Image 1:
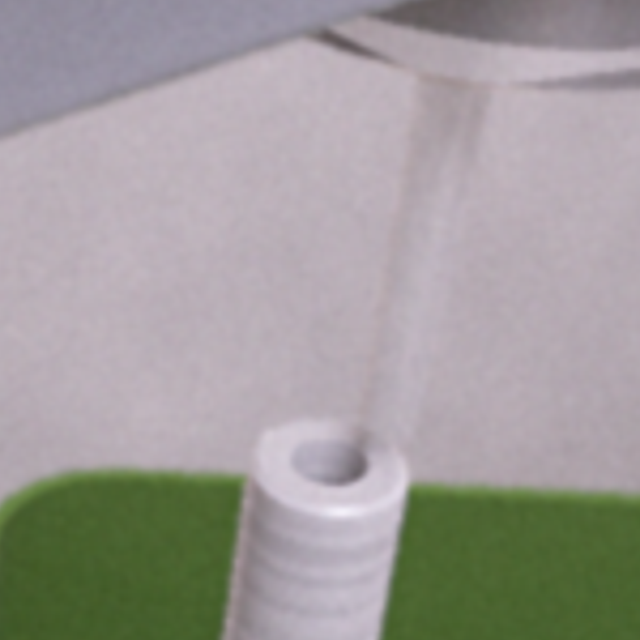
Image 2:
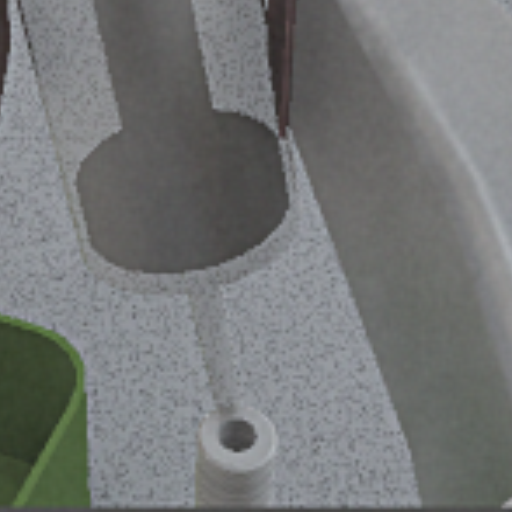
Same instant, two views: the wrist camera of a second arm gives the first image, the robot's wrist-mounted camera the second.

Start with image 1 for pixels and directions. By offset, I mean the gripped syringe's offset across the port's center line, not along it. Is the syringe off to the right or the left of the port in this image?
The right

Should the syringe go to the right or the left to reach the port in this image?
The left

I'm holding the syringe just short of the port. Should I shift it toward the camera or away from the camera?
I should shift it toward the camera.

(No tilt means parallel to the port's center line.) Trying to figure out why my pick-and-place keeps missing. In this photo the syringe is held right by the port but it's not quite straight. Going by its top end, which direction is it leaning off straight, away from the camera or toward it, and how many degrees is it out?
Away from the camera, 14.3°

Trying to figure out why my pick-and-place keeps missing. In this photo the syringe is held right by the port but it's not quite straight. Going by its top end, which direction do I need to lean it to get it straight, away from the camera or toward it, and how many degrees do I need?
Toward the camera, 14.3°

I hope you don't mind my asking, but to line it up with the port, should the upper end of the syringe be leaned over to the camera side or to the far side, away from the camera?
Camera side
